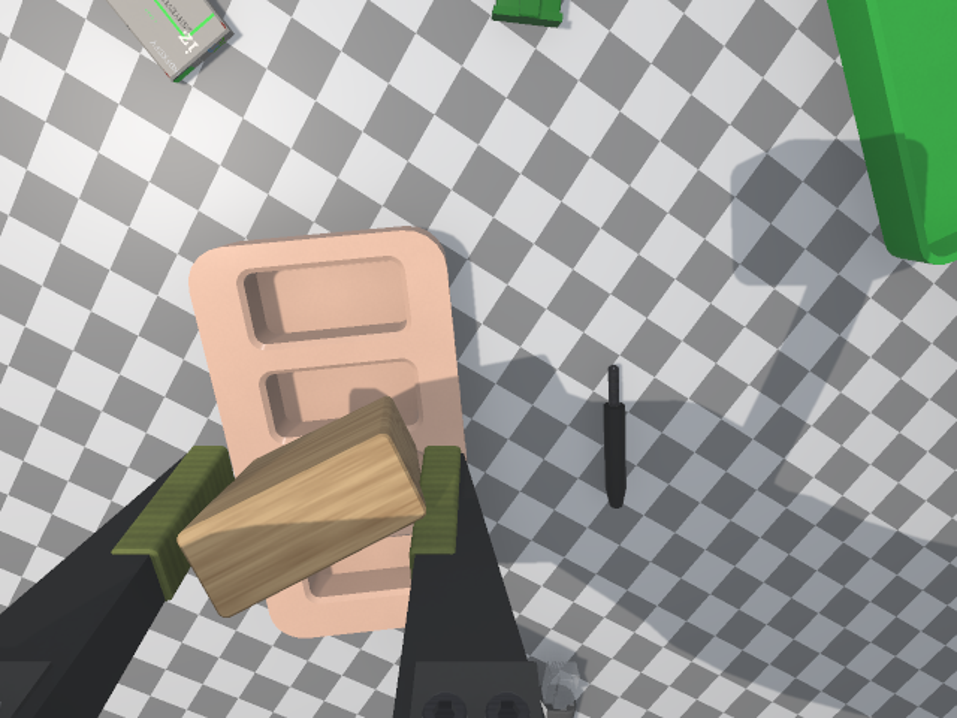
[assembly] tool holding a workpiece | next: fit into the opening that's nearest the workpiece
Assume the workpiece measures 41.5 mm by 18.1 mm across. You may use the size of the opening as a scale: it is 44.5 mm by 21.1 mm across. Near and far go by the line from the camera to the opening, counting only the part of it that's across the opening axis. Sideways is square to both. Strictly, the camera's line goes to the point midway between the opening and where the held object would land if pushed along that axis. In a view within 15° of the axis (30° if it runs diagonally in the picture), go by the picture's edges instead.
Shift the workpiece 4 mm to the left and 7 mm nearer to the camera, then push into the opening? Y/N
No. Swing the workpiece's rear end 15.0° further from the camera, pivoting on its leading end. Turn it 19.1° clockwise, as seen from its rear end. Then make that move, and guide it straight in.

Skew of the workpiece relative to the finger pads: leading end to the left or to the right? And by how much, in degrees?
8.3° left

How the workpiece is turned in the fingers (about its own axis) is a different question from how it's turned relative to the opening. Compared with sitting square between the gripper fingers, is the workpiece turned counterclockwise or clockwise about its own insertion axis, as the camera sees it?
Counterclockwise

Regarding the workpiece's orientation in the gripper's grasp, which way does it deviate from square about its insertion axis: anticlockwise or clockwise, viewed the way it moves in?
Anticlockwise
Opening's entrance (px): (342, 402)
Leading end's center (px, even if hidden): (336, 456)
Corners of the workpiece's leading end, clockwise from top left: (252, 462), (389, 396), (415, 449), (282, 516)
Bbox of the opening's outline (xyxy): [261, 362, 419, 440]
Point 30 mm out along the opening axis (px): (322, 447)
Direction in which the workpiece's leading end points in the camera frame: [-0.14, -0.07, 0.99]
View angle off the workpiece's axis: 14.5°
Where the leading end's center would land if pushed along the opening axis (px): (347, 426)
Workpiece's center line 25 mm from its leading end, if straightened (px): (316, 506)
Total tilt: 15.0°
